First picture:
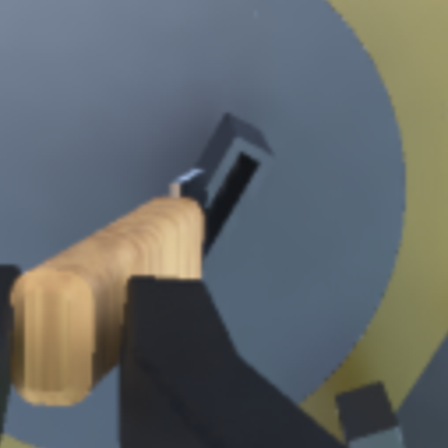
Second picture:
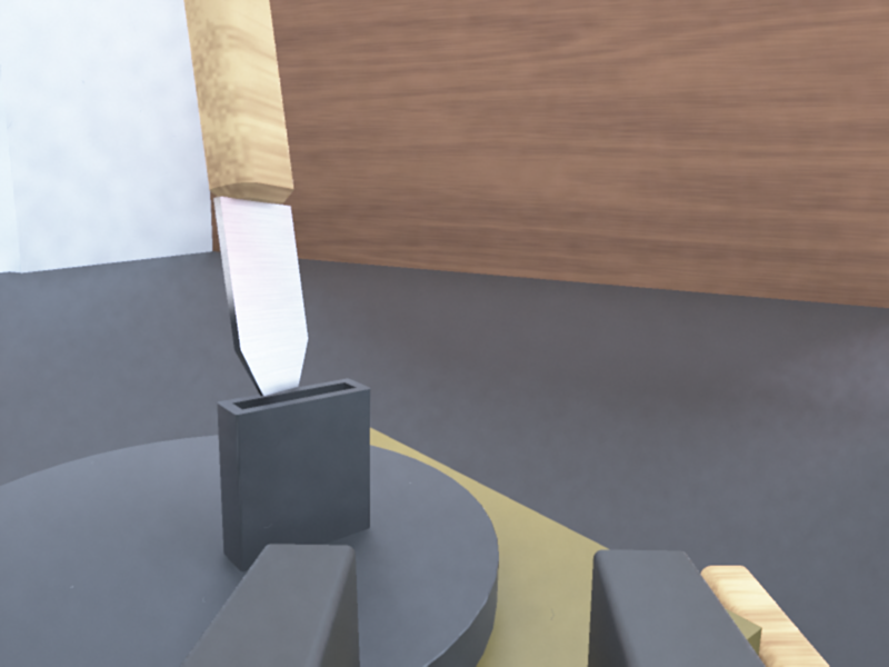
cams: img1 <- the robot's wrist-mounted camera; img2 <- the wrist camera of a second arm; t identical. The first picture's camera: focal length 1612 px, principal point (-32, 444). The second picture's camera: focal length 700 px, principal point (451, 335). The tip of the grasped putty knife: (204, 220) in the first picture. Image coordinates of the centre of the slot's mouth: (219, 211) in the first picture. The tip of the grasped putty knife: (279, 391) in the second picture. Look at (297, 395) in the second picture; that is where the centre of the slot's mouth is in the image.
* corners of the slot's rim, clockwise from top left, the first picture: (240, 151), (261, 162), (198, 269), (178, 258)
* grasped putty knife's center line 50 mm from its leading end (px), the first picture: (153, 259)
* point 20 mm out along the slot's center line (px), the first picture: (227, 237)
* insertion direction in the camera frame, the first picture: [0.08, -0.35, 0.93]
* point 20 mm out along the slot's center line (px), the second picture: (294, 277)
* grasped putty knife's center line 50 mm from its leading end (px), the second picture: (239, 91)
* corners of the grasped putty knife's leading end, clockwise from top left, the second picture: (260, 396), (294, 386), (298, 386), (263, 395)
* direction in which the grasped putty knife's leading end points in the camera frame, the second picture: [0.12, 0.99, 0.05]
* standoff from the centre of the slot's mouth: 1 mm
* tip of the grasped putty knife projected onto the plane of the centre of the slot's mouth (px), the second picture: (280, 395)
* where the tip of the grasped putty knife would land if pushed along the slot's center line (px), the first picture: (204, 219)

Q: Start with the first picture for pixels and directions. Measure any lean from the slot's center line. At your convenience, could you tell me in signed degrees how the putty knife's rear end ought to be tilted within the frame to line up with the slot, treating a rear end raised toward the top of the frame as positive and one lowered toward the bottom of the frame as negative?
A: -6°

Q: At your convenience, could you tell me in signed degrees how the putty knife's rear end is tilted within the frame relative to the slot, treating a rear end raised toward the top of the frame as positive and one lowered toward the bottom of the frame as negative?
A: +6°

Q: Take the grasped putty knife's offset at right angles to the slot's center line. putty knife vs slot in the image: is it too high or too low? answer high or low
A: low

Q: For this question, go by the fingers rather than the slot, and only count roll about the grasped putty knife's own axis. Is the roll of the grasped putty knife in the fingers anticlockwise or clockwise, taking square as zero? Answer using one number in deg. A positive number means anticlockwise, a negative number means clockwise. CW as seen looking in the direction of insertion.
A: 4

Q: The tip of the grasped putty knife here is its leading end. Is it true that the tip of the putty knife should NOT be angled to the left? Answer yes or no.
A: no

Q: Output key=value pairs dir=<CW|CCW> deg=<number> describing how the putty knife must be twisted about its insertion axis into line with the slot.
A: dir=CW deg=29

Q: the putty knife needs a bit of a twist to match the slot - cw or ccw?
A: cw
